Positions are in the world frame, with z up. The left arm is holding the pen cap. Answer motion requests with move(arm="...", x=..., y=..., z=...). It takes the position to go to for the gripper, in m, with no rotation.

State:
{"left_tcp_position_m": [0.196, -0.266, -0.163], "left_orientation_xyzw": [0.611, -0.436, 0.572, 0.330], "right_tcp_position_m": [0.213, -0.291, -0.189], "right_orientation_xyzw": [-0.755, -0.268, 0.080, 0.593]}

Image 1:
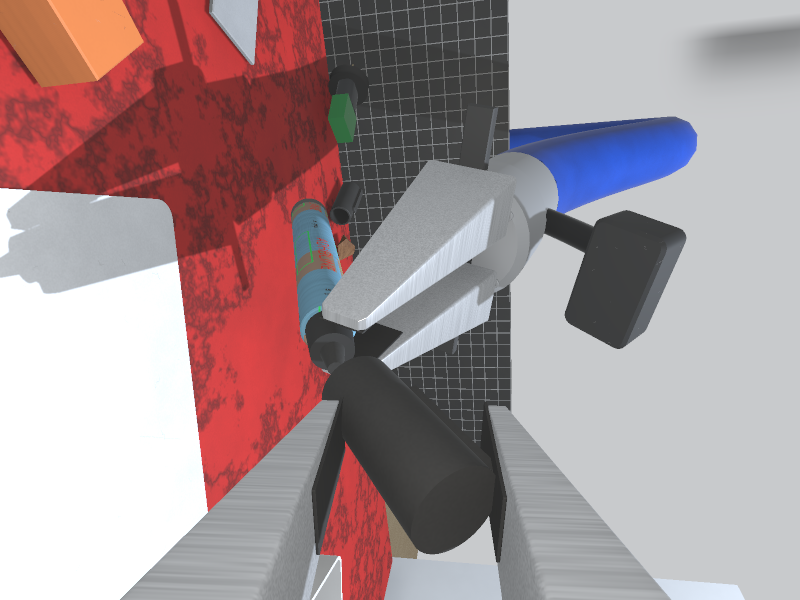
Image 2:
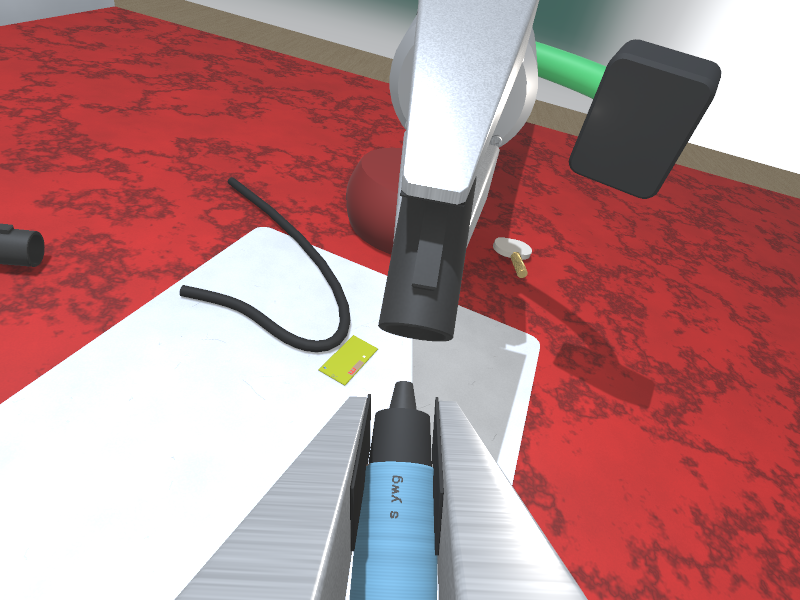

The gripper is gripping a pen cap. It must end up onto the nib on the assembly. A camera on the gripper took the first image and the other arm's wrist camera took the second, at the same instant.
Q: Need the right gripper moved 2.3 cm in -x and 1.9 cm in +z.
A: move(arm="right", x=0.190, y=-0.291, z=-0.170)
